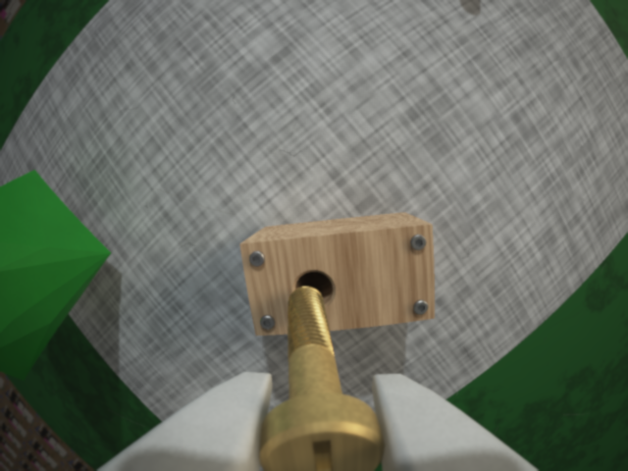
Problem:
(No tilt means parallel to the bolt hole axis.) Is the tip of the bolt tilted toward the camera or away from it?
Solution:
toward
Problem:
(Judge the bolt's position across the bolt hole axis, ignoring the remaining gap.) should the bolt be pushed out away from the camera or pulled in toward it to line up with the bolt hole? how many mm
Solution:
pulled in toward the camera, 3 mm
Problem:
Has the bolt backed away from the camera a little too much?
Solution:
Yes
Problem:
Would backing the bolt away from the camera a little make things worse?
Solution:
Yes
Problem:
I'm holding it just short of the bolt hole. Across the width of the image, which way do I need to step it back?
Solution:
To the right.
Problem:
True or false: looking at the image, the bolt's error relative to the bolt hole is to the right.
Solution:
False
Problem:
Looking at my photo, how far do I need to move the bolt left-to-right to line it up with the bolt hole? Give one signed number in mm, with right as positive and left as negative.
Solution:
+2 mm
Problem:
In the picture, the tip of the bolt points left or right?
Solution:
left
